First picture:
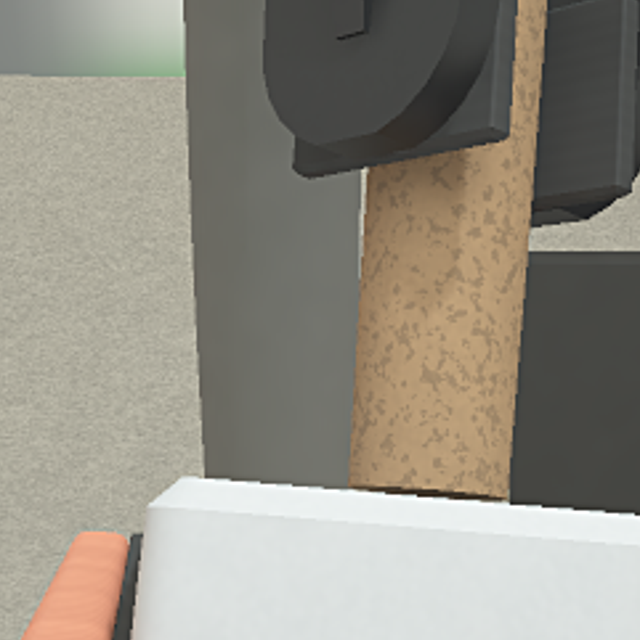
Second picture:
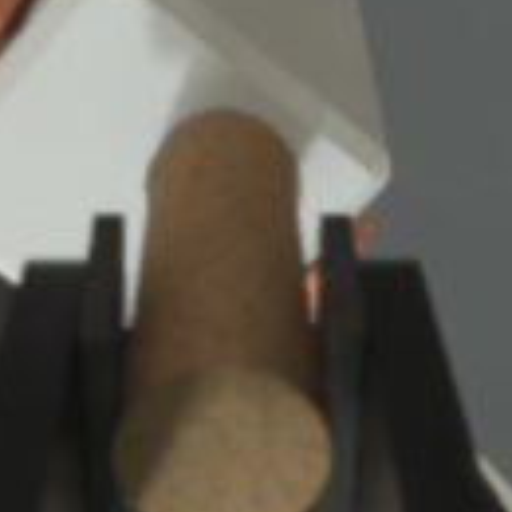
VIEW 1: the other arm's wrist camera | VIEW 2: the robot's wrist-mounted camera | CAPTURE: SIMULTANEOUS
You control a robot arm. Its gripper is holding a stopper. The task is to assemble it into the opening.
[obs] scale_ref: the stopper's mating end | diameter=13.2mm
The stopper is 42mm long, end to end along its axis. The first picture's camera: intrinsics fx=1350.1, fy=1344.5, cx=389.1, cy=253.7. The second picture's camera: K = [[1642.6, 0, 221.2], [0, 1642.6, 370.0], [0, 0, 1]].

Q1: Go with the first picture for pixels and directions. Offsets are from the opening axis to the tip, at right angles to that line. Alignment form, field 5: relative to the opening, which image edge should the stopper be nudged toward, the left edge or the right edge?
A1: Right edge
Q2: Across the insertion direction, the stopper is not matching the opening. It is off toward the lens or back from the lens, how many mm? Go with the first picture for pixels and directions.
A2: Back from the lens, 1 mm.
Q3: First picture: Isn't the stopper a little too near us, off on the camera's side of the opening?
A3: No
